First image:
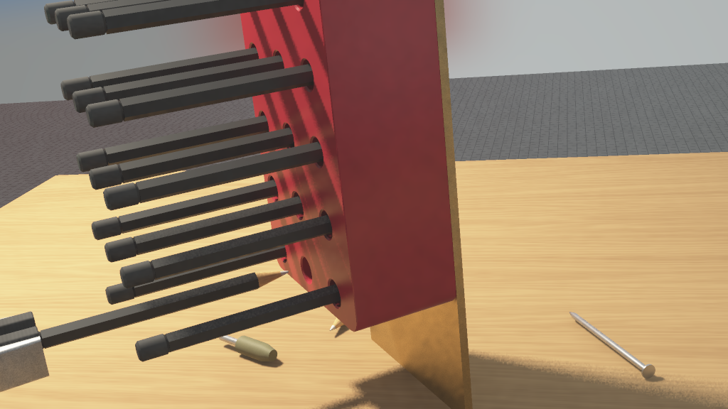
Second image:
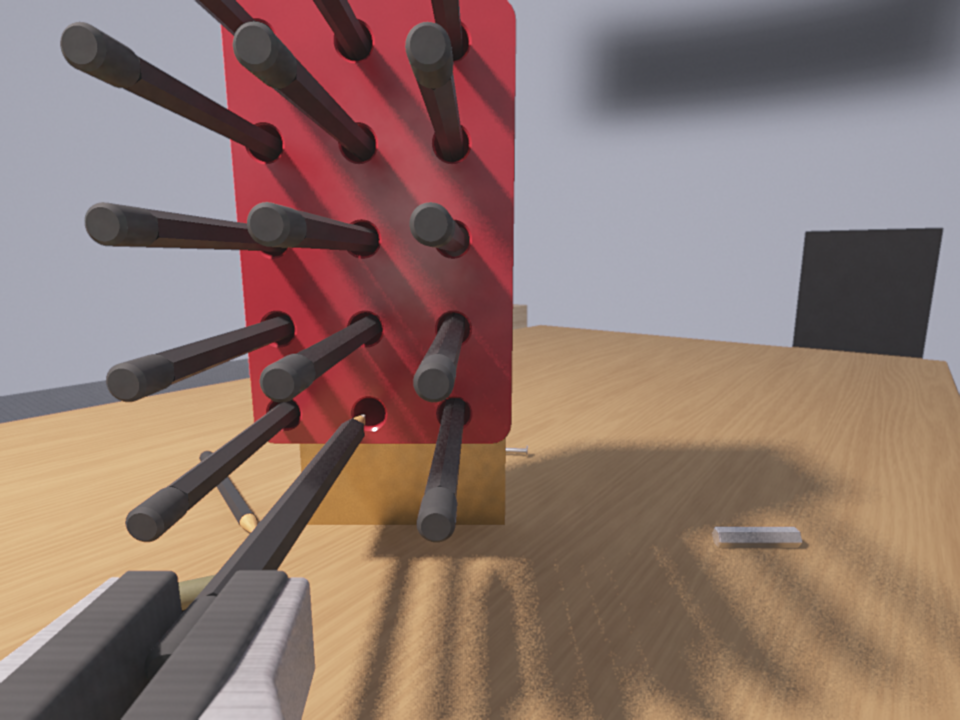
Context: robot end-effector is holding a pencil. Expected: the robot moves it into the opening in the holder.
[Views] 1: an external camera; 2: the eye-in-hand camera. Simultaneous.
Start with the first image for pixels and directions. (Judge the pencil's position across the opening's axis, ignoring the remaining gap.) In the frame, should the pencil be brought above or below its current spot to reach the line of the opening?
Below
